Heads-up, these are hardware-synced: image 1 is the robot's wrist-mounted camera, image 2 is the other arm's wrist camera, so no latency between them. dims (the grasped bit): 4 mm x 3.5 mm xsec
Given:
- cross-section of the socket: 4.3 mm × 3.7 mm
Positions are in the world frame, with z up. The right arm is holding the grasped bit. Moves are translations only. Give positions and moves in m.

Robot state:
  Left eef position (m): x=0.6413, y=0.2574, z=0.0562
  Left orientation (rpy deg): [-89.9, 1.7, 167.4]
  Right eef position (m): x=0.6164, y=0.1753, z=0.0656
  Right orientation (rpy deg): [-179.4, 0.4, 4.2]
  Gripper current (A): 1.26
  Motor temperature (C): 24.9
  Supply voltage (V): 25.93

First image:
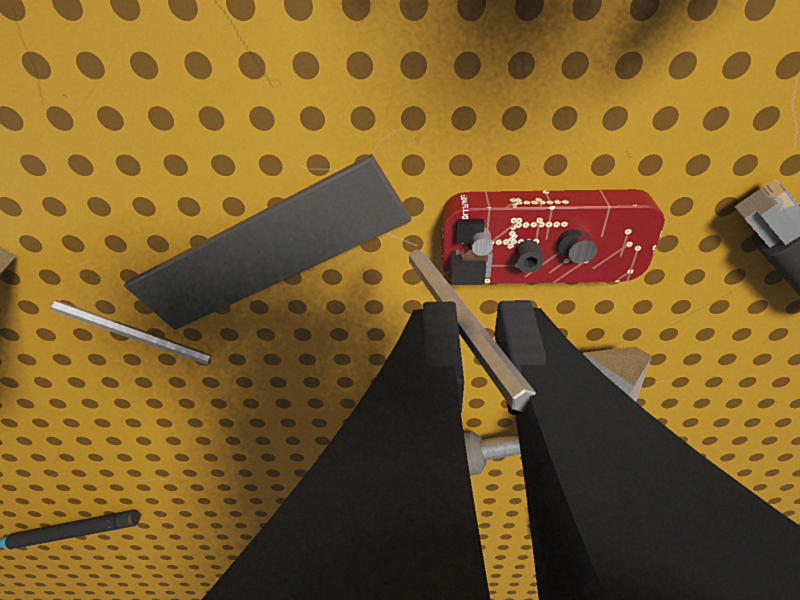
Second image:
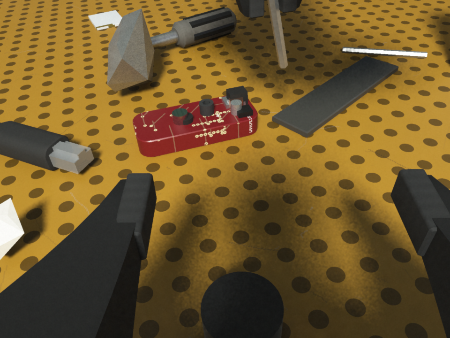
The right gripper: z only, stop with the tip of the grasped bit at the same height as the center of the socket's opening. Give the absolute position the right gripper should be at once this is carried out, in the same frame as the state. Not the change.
x=0.6164, y=0.1753, z=0.0431

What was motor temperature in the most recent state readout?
24.9 C
